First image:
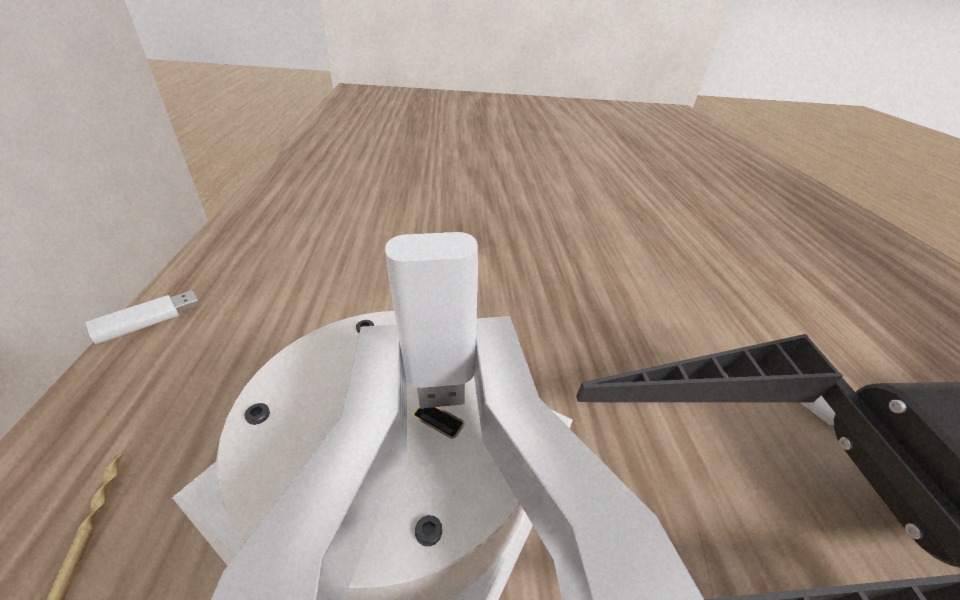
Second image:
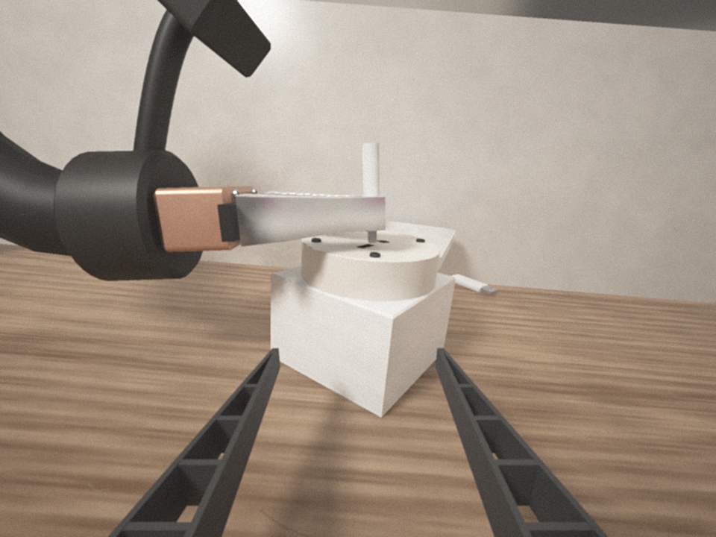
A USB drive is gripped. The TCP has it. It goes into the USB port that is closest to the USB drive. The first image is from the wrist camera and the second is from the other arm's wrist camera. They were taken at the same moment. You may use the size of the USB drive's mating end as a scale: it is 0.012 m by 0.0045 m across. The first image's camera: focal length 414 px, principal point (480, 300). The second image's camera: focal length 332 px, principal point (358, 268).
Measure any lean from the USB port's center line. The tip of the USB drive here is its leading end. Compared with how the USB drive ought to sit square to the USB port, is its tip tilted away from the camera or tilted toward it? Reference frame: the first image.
Away from the camera

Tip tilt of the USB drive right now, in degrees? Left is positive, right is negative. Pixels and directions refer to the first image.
-2.8°

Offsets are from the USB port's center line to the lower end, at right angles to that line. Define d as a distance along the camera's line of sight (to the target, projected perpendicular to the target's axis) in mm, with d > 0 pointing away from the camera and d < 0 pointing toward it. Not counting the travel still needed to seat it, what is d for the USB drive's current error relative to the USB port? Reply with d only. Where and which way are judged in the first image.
3.5

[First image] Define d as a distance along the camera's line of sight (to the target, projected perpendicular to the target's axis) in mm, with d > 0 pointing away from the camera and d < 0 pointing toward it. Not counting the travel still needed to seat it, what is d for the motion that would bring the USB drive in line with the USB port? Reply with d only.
-3.5

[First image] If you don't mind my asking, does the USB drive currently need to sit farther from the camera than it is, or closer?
closer

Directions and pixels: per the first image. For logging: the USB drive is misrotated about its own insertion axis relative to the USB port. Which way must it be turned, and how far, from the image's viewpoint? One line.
clockwise 37.5 degrees

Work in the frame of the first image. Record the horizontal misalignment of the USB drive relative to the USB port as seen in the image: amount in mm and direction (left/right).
0.9 mm right
